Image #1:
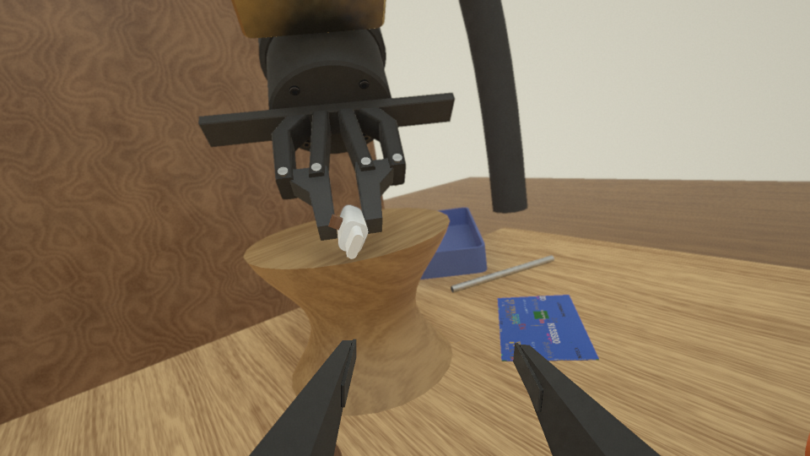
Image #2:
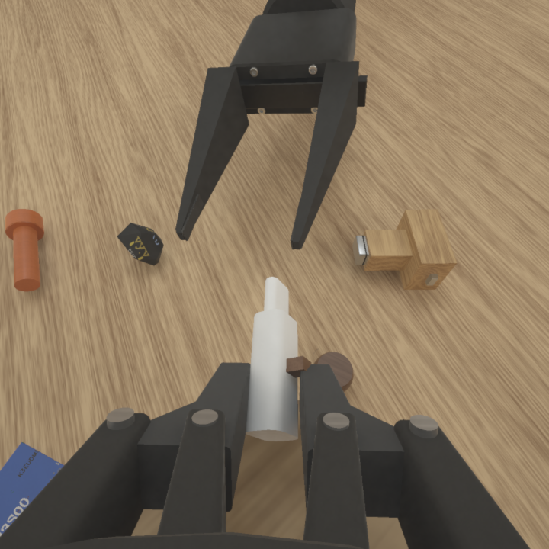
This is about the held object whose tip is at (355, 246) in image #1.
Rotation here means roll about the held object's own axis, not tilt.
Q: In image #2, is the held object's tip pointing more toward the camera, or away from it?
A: away

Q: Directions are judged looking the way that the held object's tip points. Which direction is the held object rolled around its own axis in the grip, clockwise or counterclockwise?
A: counterclockwise

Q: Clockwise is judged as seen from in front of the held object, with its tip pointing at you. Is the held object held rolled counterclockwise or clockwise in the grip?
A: clockwise

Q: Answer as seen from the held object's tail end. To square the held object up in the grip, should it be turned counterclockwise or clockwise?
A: clockwise

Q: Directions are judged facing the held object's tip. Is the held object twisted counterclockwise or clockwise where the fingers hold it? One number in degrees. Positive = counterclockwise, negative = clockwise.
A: -29.3
